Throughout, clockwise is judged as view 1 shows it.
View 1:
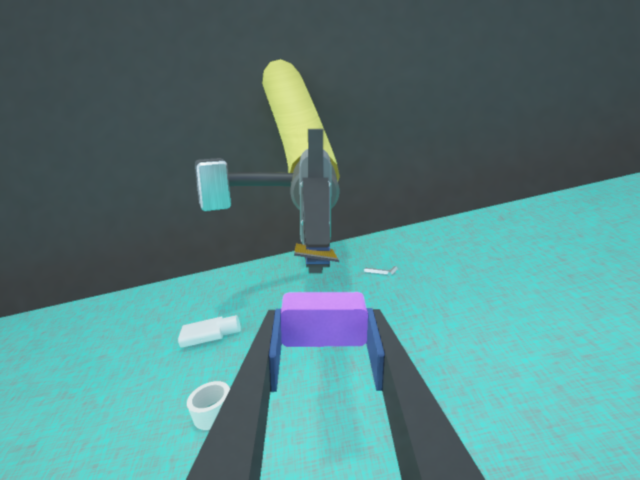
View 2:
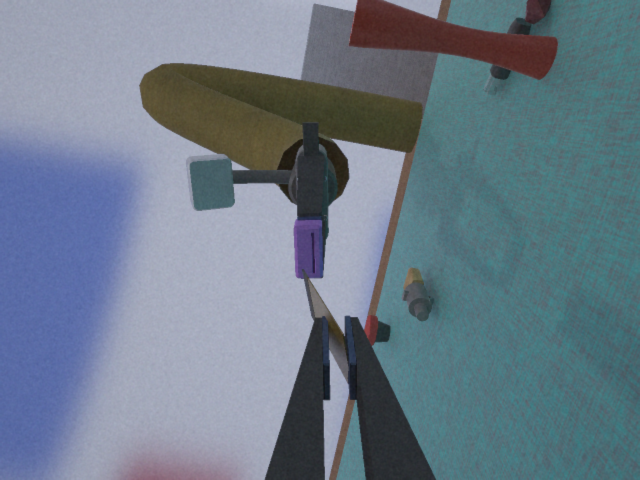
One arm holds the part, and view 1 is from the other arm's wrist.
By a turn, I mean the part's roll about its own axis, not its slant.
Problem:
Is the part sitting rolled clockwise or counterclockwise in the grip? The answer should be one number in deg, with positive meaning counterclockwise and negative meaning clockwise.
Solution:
-9
